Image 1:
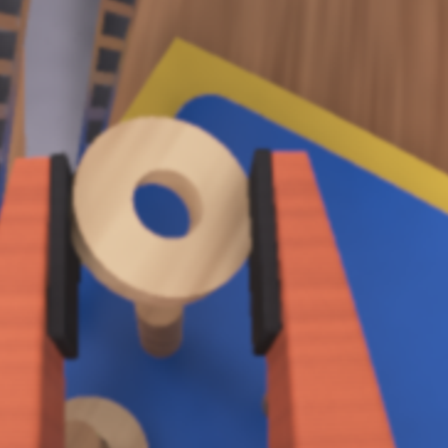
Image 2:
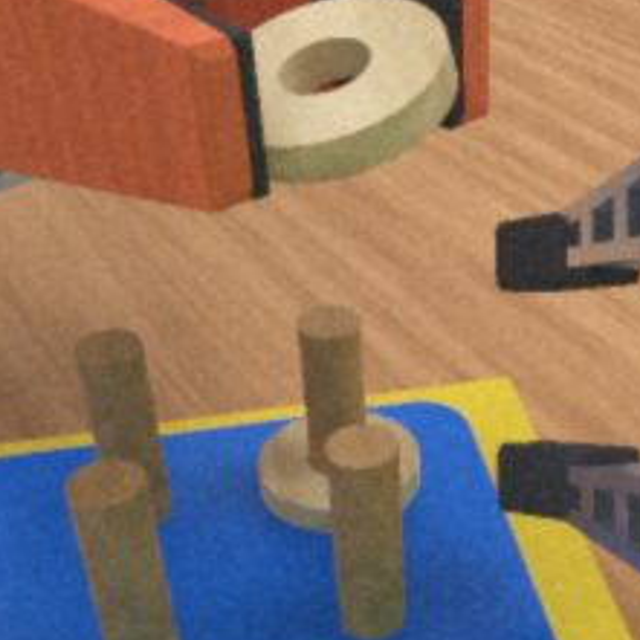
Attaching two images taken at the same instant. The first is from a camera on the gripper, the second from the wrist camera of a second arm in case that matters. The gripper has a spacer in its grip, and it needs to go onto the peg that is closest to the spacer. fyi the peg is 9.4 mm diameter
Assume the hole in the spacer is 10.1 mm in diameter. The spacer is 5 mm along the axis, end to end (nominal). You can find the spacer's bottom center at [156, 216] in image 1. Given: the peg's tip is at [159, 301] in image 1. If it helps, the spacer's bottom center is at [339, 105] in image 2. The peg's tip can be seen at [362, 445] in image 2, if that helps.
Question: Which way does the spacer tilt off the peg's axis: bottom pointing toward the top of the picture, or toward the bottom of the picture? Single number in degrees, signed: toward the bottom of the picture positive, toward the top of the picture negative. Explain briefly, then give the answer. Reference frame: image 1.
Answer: Bottom at [156, 216]
10 mm back along its center line: [180, 189]
If it were straight, that would be at [155, 189]
The difference has a component of 1.3 px toward the top of the picture
At about 7.23 px/mm, that's 1.3 / 7.23 = 0.2 mm
Its back end leans asin(0.2 / 10) = 1° that way, so its bottom points toward the bottom of the picture
Final answer: 1
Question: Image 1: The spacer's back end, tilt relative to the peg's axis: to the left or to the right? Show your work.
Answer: Bottom at [156, 216]
10 mm back along its center line: [180, 189]
If it were straight, that would be at [155, 189]
The difference has a component of 25.5 px to the right
At about 7.79 px/mm, that's 25.5 / 7.79 = 3.3 mm
Its back end leans asin(3.3 / 10) = 19° that way, so its bottom points to the left
Final answer: Right
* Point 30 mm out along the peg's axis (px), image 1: [157, 252]
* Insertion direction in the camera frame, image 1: [0.02, 0.30, 0.95]
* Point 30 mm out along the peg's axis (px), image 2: [348, 236]
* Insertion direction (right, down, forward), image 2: [-0.04, 0.82, 0.58]
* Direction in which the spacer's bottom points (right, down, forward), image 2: [0.18, 0.63, 0.75]
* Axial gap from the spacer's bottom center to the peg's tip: 45.6 mm
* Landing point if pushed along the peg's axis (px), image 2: [361, 446]
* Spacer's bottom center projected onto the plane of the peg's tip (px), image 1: [159, 301]
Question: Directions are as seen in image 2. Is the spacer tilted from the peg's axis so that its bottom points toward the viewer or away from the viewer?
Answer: Away
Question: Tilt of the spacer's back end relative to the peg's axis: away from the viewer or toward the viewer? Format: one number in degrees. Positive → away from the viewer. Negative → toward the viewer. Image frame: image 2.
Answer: -13
